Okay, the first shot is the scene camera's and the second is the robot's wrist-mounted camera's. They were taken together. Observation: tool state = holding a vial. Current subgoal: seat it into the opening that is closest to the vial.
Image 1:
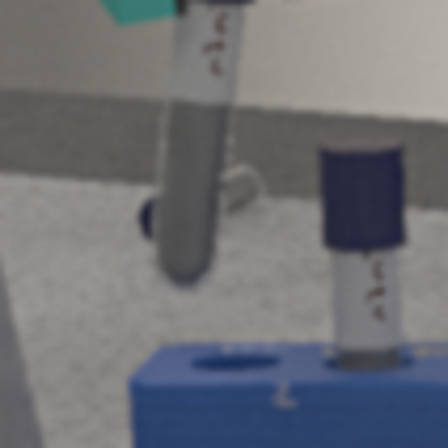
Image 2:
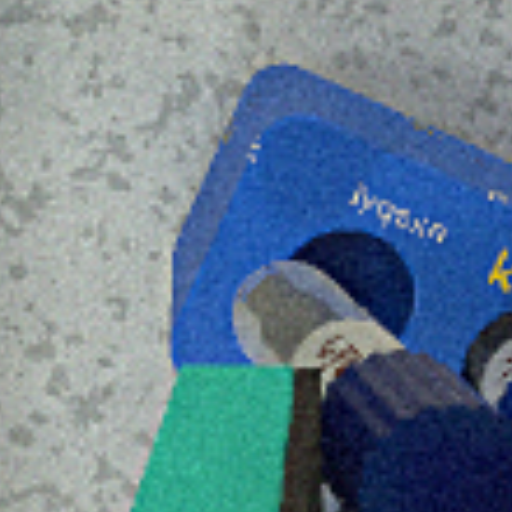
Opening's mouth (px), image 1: (235, 361)
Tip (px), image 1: (180, 290)
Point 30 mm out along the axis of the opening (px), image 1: (223, 136)
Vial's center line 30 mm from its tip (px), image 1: (204, 63)
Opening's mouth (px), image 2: (346, 298)
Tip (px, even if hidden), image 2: (277, 304)
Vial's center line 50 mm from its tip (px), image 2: (441, 484)
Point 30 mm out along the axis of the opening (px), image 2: (375, 386)
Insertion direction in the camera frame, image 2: [-0.11, -0.23, 0.97]
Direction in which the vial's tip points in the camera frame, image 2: [-0.26, -0.23, 0.94]
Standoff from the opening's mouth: 10 mm
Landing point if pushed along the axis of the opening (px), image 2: (273, 280)
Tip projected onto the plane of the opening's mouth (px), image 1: (184, 363)
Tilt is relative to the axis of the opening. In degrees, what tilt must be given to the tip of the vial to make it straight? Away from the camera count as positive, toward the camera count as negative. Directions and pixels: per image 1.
+2.0°
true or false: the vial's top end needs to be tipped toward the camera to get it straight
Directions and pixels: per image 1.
true
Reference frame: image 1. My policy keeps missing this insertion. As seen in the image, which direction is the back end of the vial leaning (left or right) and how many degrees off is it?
Right, 8.8 degrees
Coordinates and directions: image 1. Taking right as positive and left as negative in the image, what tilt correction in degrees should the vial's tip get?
8.8°
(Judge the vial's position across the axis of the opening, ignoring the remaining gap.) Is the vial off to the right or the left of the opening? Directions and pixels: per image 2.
It's off to the left.
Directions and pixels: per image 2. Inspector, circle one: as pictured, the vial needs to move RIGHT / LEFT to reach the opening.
Right
